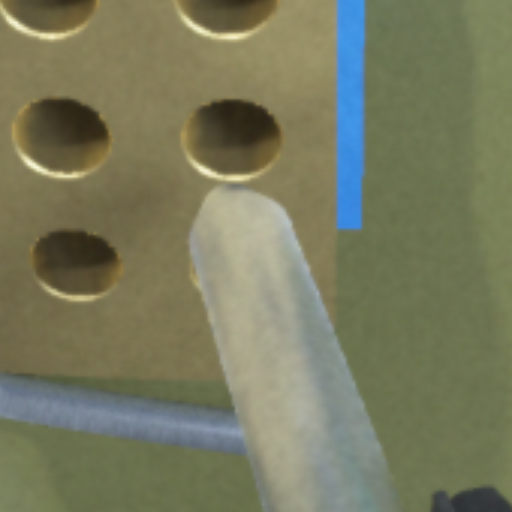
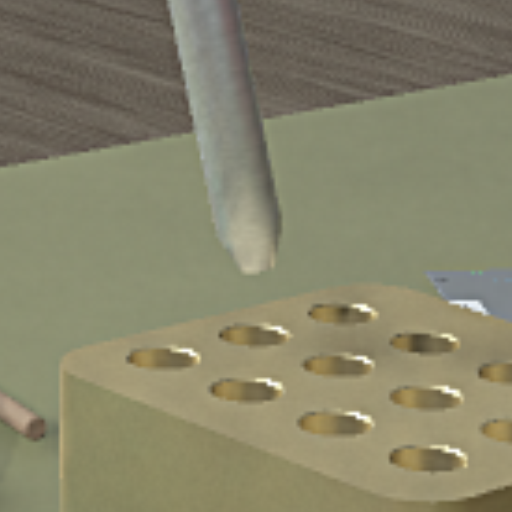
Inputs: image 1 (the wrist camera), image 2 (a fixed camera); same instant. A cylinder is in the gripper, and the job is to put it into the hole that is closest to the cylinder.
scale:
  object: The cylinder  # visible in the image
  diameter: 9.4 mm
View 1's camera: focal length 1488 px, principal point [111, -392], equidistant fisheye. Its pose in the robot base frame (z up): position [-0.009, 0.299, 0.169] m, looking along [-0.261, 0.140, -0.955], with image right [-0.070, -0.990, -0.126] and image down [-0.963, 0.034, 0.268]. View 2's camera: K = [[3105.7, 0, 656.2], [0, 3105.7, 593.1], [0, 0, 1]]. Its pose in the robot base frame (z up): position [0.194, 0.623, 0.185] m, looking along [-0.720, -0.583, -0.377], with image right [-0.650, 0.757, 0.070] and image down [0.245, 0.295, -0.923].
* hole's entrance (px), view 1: [232, 140]
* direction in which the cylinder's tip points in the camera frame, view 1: [-0.11, -0.17, 0.98]
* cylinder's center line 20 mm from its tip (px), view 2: [229, 130]
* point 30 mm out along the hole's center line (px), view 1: [211, 345]
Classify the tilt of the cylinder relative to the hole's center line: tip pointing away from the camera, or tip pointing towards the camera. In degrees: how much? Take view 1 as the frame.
6° away
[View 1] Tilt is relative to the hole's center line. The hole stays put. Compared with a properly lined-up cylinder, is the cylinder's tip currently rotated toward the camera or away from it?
The tip is rotated 6° away from the camera.
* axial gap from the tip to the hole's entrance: 9.7 mm
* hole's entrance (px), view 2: [254, 335]
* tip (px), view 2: [258, 269]
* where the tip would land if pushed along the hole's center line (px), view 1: [234, 145]
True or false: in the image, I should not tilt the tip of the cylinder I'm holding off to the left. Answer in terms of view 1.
True
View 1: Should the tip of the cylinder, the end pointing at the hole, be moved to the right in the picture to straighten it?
Yes
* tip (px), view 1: [229, 203]
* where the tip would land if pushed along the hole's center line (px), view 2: [256, 334]
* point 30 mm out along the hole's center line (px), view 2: [259, 130]
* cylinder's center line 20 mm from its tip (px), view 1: [271, 329]
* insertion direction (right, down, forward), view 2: [-0.07, 0.92, 0.38]
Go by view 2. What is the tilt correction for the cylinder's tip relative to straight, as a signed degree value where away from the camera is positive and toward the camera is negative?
+7°
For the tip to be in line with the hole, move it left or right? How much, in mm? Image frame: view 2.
0.3 mm left
